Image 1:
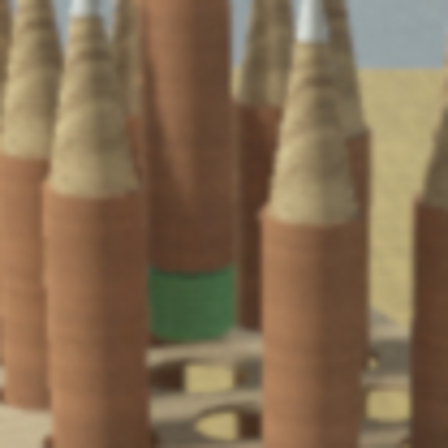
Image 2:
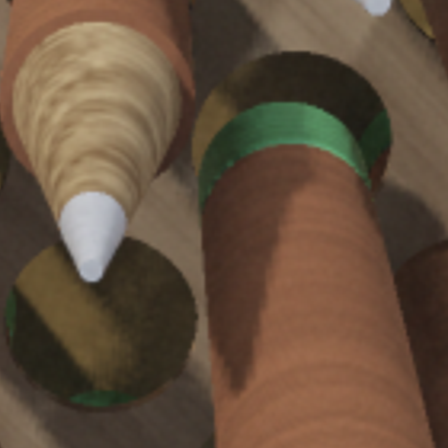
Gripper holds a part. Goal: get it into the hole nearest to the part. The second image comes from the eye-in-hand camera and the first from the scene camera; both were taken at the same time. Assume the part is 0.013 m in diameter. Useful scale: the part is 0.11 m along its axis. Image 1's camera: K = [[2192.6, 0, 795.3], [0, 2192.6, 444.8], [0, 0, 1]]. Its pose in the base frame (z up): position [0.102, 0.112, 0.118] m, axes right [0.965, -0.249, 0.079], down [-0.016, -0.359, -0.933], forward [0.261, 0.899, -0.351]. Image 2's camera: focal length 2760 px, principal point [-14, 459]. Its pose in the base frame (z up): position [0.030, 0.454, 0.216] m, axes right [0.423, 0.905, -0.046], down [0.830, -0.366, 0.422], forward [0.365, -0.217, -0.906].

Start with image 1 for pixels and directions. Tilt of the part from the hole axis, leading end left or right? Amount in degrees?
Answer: 0 deg
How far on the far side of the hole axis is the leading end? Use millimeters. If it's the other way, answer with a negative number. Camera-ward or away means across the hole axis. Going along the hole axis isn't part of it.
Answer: -1.1
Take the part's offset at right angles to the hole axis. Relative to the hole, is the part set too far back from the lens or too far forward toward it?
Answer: Too far forward toward the lens, 1.1 mm.
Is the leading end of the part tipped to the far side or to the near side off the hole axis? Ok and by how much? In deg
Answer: 0 deg
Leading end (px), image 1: [190, 330]
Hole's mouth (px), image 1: [195, 374]
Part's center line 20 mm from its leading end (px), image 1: [188, 200]
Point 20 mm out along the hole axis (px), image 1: [192, 247]
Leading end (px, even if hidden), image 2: [281, 178]
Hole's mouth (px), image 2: [292, 148]
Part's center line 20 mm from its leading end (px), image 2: [295, 271]
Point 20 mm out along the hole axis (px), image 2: [307, 235]
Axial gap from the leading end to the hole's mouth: 7.4 mm
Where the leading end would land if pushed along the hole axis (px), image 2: [276, 147]
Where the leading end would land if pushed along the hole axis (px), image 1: [191, 377]
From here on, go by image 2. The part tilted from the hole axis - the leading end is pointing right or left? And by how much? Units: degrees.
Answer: 0 deg
